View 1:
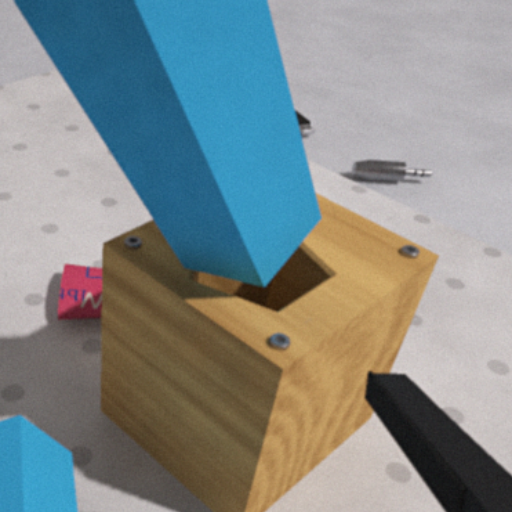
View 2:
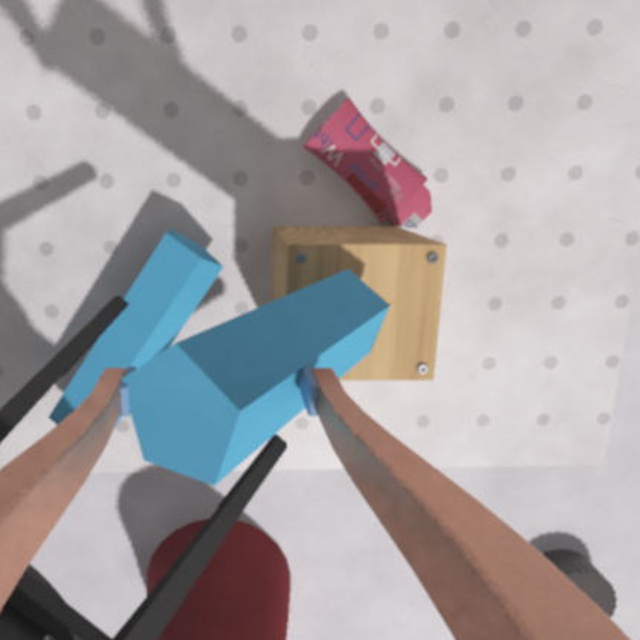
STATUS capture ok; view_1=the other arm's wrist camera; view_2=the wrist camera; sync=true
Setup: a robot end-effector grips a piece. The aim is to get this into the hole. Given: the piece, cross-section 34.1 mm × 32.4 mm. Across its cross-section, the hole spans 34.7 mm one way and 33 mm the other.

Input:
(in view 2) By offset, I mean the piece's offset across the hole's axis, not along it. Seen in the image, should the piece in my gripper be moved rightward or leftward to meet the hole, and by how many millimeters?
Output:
Rightward, 2.1 mm
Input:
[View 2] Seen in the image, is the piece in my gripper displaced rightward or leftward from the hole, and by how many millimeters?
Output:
Leftward, 2.1 mm
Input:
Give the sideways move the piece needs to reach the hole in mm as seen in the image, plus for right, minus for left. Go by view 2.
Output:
+2.1 mm
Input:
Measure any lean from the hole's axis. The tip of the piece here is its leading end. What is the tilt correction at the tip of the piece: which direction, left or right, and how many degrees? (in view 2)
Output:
Left, 33°
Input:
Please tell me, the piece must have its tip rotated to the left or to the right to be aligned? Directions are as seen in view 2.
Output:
To the left.
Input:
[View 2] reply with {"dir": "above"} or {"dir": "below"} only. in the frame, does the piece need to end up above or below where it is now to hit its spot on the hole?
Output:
{"dir": "below"}
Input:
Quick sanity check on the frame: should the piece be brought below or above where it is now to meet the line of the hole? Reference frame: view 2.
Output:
Below
